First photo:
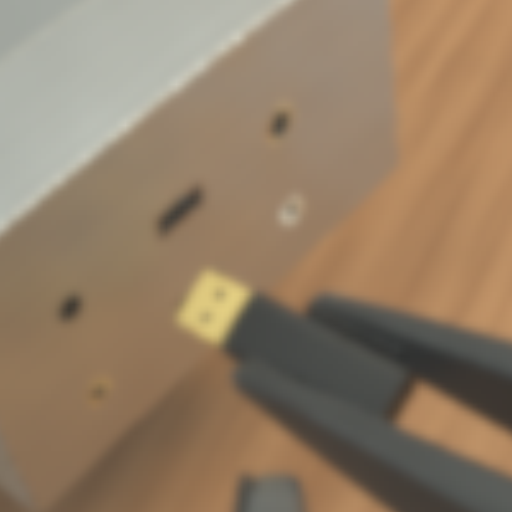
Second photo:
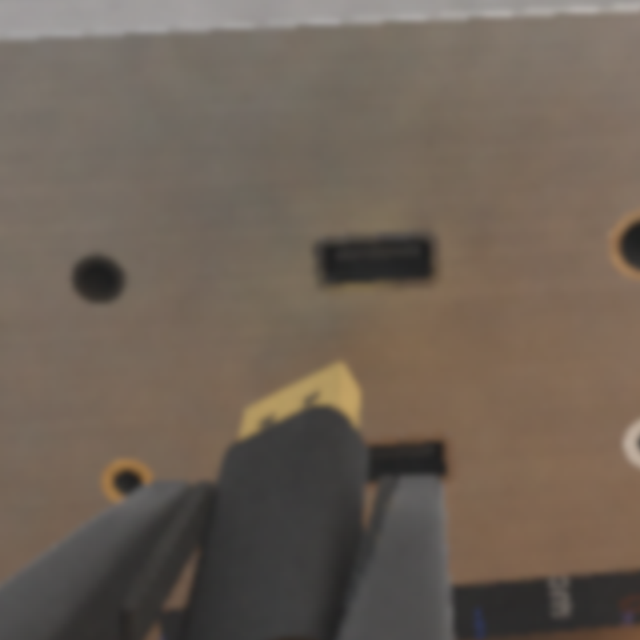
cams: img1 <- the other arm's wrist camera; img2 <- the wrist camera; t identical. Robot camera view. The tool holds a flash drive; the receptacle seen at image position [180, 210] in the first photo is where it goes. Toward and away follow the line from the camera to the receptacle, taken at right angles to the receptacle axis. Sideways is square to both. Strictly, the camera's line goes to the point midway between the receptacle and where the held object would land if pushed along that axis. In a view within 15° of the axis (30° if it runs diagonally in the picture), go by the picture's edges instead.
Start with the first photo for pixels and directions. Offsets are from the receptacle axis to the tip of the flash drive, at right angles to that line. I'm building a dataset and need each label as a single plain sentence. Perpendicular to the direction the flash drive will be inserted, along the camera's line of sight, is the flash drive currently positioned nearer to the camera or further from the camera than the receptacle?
It is positioned further from the camera.

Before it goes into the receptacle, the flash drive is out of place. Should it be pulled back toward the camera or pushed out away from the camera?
Pulled back

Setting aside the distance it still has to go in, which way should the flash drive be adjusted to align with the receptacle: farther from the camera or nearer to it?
Nearer

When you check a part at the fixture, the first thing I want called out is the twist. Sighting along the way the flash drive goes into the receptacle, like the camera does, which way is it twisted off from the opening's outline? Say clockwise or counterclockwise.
counterclockwise

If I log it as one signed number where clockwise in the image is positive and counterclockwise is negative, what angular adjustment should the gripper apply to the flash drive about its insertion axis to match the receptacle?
24°

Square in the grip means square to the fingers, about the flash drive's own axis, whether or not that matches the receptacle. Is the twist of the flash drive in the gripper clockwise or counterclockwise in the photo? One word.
counterclockwise

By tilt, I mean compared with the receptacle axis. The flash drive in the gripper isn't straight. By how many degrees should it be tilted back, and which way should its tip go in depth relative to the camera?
5°, tip away from the camera

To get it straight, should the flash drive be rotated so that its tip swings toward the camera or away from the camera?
Away from the camera

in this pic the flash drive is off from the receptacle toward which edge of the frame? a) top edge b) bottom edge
b

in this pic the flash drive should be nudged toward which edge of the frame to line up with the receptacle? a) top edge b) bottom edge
a
